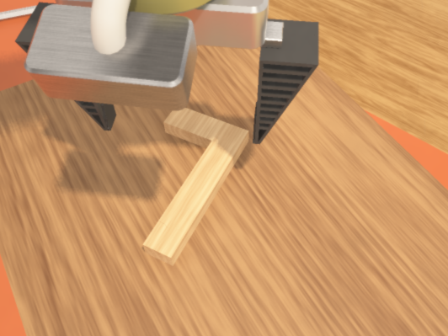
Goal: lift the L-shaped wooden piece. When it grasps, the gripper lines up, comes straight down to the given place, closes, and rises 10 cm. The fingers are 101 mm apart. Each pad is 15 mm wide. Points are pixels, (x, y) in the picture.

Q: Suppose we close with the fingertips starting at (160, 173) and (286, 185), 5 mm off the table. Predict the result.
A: It's held firmly, and lifts cleanly.
